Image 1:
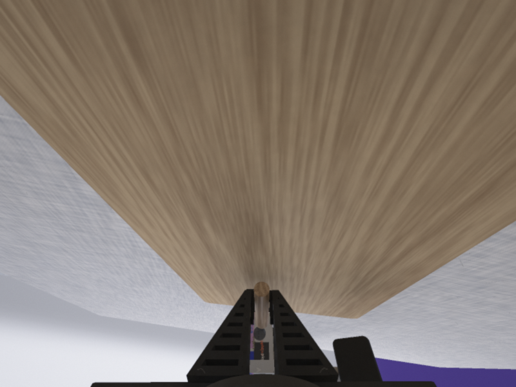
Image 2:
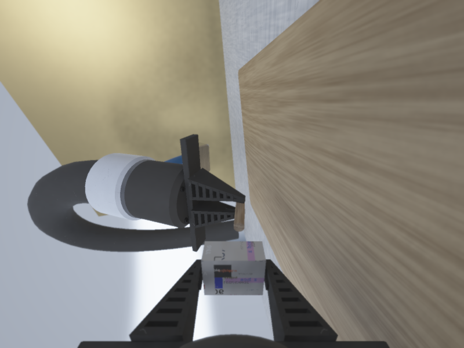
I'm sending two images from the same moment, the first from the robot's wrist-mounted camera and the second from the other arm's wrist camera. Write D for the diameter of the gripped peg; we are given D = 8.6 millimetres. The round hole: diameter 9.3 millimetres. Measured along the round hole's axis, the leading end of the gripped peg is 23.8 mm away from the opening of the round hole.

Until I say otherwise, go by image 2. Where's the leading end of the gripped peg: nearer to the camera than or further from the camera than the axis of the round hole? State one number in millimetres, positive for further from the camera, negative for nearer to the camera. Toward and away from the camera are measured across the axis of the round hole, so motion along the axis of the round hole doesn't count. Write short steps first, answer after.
Image 2: leading end at (239, 227), round hole at (239, 252)
Image 1: leading end at (261, 321), round hole at (259, 333)
Let g be the gap along the axis, d the offset away from image 2's camera, and s the offset to the right in image 2
s ≈ 0.2 mm
In image 2 it looks 18.3 mm out along the axis: 0.71 g - 0.7 d = 18.3
In image 1 it looks 1.8 mm across the axis (right is positive): -1.0 d + 0.08 s = 1.8
Solving: g = 24.0 mm, d = -1.8 mm
Answer: -1.8
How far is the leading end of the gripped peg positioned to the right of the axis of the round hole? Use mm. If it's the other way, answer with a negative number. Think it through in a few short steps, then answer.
Leading end at (239, 227), round hole at (239, 252)
Gap along the axis ≈ 23.8 mm
Pushed straight in, it lands at (240, 250)
Its miss has a component of 0.3 px to the right
Scale that way ≈ 1.48 px/mm
Offset = 0.3 / 1.48 = 0.2 mm
Answer: 0.2
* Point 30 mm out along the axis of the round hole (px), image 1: (259, 318)
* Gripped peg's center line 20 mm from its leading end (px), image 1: (261, 308)
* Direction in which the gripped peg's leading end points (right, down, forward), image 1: [0.01, 0.79, 0.61]
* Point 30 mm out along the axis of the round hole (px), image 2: (238, 224)
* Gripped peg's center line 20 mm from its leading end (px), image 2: (239, 212)
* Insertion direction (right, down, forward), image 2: [0.00, 0.39, -0.92]
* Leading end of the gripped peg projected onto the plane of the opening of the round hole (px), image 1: (261, 333)
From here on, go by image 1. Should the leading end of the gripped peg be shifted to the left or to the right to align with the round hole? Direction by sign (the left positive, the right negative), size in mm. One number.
1.8
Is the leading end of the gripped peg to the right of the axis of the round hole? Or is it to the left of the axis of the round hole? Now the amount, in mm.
1.8 mm right
